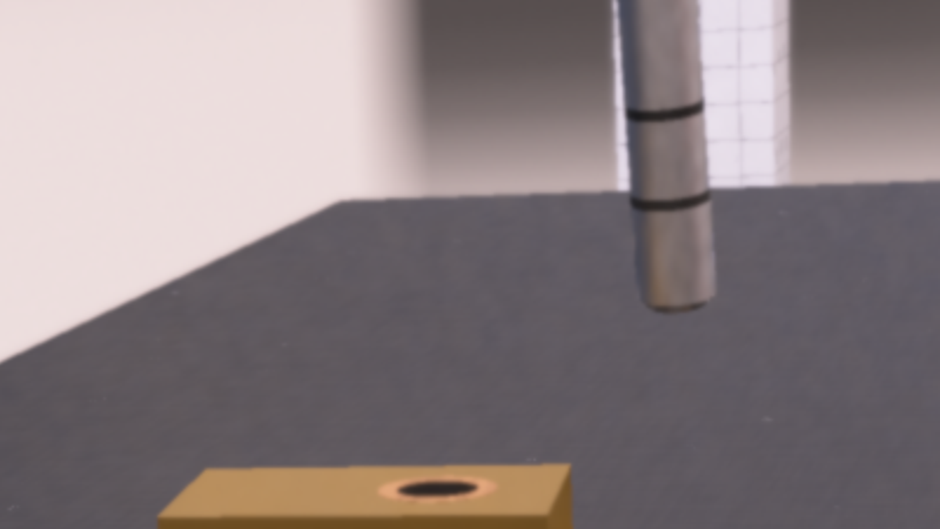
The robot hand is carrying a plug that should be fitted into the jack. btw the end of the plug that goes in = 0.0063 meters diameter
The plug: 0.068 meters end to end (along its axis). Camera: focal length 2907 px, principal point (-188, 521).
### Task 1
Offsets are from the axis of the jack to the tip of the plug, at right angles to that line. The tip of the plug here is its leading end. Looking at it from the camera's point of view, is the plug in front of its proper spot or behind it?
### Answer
behind
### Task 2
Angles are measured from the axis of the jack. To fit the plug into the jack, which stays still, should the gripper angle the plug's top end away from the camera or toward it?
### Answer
Angle the top end 8.2 degrees away from the camera.
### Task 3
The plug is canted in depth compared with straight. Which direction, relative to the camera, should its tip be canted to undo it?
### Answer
Toward the camera
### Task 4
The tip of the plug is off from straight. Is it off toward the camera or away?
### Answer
away
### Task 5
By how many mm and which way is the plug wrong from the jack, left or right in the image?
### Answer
19.5 mm right
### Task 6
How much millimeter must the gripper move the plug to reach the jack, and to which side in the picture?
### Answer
19.5 mm to the left
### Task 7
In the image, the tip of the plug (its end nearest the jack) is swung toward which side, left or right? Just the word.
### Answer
right
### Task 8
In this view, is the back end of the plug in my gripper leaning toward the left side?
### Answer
Yes
